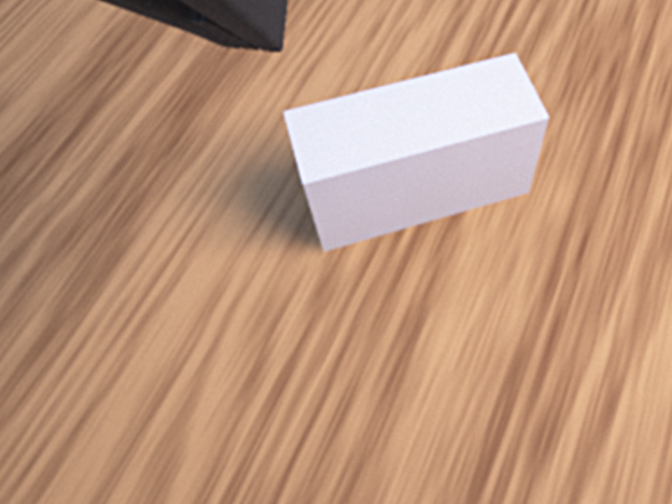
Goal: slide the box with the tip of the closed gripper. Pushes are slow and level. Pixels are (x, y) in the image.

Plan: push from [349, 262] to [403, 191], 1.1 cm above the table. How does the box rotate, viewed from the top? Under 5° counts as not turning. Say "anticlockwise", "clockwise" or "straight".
clockwise
